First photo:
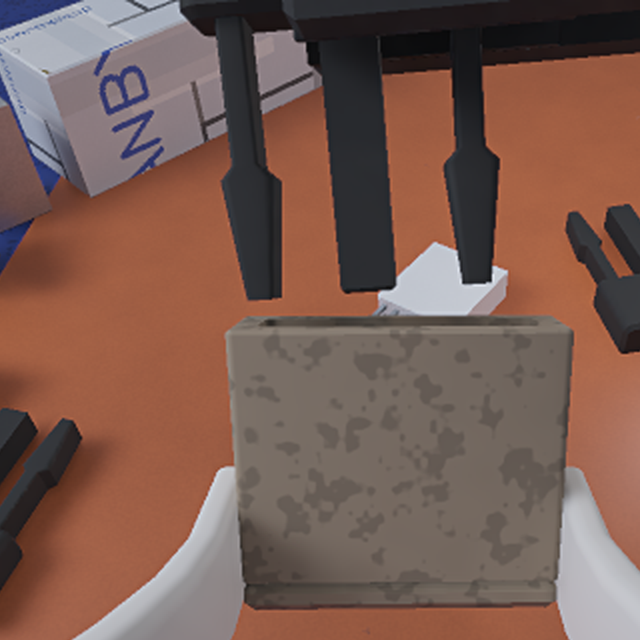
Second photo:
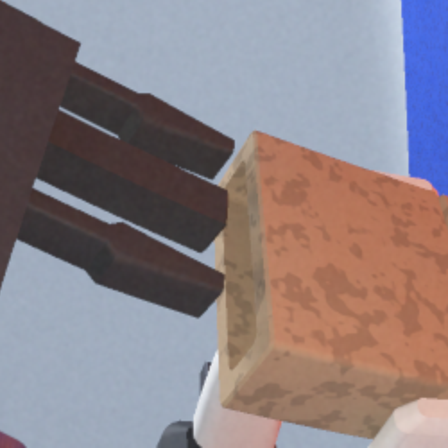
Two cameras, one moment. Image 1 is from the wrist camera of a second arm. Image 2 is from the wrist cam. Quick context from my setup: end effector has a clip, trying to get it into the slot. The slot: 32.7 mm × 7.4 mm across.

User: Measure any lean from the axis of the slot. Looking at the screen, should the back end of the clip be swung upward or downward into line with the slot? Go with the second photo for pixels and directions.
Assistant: downward
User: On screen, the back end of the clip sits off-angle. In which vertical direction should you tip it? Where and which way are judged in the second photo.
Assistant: Down
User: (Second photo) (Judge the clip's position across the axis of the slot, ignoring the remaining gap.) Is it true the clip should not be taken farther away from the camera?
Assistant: Yes
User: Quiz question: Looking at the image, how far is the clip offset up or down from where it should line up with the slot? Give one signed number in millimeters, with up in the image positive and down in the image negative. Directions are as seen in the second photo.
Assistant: +3 mm
